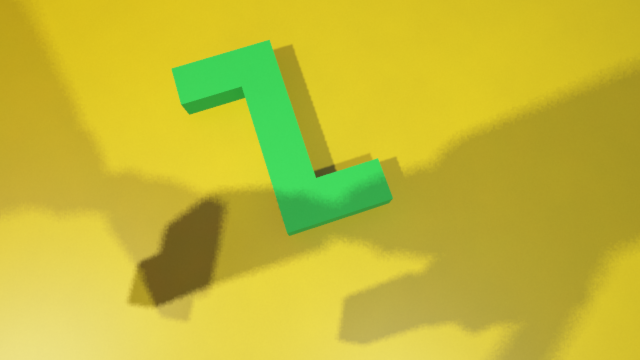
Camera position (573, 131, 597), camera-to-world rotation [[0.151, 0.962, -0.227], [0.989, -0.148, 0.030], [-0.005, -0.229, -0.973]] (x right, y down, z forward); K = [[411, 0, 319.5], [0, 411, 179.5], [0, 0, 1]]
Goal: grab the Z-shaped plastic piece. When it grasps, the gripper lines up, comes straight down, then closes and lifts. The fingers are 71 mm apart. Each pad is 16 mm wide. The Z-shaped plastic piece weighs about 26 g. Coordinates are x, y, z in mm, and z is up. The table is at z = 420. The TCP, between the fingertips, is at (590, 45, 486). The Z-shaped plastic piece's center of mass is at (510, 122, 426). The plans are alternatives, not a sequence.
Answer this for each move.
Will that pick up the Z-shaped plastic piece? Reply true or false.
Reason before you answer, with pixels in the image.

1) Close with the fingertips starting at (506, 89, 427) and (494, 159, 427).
Open fingertips: (202, 137) and (355, 88)
Their height above the table: 7 mm
Way in: clear.
The fingers overlap it by 4 mm from their tips.
Width at the pads: 17 mm
Once gripped, the pads press on it head-on.
Weight: about 26 g
Center of mass: (279, 135), 10 mm horizontally from the middle of where it's gripped
The pads can hold that.
Answer: true

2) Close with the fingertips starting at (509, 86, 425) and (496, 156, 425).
Open fingertips: (198, 144) and (351, 95)
Their height above the table: 5 mm
Way in: clear.
The fingers overlap it by 6 mm from their tips.
Width at the pads: 17 mm
Once gripped, the pads press on it head-on.
Weight: about 26 g
Center of mass: (279, 135), 7 mm horizontally from the middle of where it's gripped
The pads can hold that.
Answer: true
